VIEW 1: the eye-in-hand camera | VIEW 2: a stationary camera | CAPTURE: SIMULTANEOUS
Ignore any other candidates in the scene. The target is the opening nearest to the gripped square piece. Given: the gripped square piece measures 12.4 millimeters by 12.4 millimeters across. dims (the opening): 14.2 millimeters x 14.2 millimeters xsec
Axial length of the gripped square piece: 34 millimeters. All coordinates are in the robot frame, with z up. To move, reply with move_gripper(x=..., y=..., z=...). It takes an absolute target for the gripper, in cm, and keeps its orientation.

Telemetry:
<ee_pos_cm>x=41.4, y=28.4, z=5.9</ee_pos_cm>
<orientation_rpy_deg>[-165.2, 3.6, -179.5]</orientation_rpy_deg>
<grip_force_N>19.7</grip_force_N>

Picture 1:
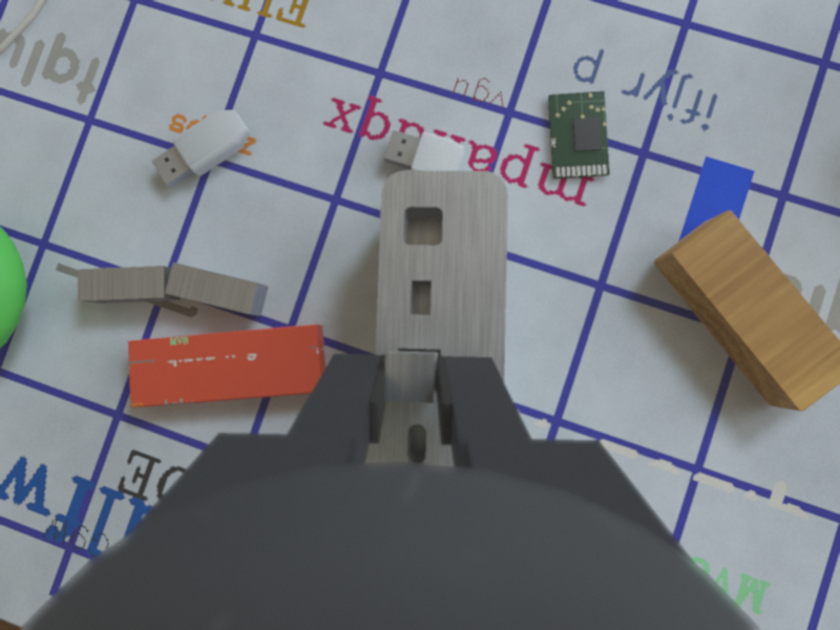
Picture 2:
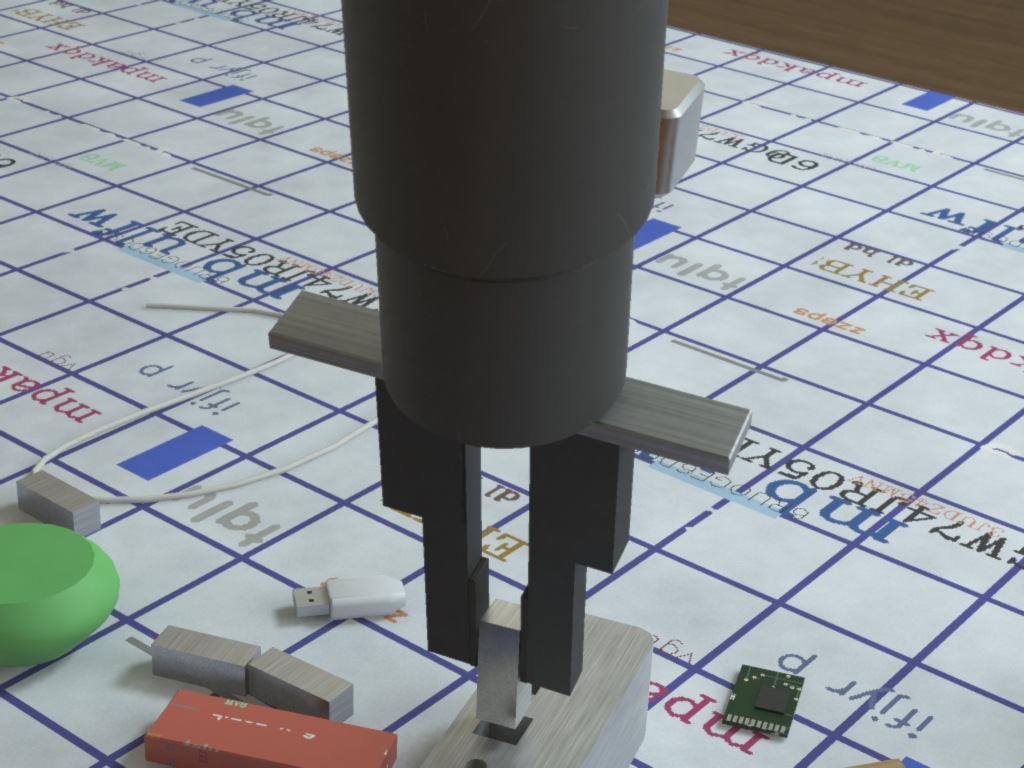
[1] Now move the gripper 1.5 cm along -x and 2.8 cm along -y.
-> move_gripper(x=39.9, y=25.6, z=5.9)
